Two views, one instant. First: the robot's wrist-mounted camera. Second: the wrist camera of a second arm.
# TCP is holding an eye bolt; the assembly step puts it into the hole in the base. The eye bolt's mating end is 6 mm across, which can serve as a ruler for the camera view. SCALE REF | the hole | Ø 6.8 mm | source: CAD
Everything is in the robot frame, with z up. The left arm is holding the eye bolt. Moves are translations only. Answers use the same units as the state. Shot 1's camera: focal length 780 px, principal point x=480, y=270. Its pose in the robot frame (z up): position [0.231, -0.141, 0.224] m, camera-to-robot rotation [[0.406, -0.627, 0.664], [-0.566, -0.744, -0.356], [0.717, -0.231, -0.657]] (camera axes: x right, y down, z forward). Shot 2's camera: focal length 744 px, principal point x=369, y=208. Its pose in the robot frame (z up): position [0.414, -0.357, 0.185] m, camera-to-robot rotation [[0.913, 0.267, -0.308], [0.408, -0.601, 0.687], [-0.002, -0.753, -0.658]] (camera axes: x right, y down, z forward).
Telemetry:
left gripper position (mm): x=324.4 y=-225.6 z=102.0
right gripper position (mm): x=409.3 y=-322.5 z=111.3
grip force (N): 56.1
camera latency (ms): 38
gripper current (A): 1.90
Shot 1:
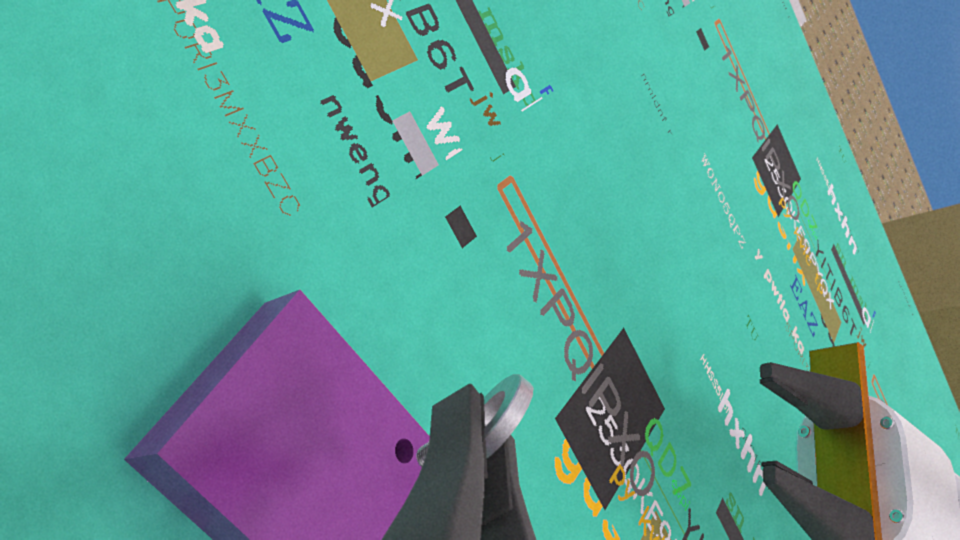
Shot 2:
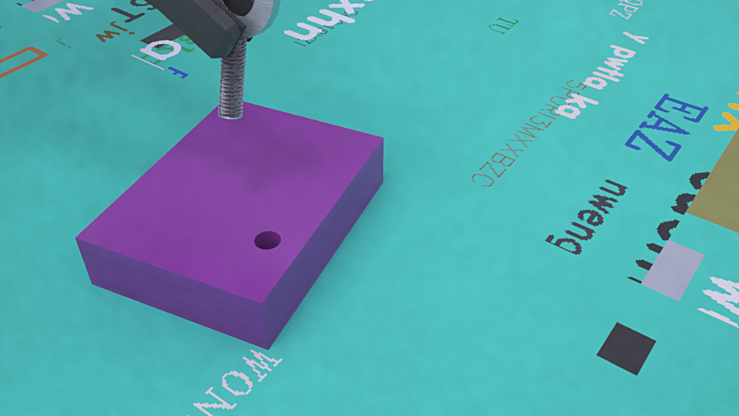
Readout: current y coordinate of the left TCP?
-225.6
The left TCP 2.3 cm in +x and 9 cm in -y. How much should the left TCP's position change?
x=23.0 y=-90.0 z=0.0
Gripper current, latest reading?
1.90 A
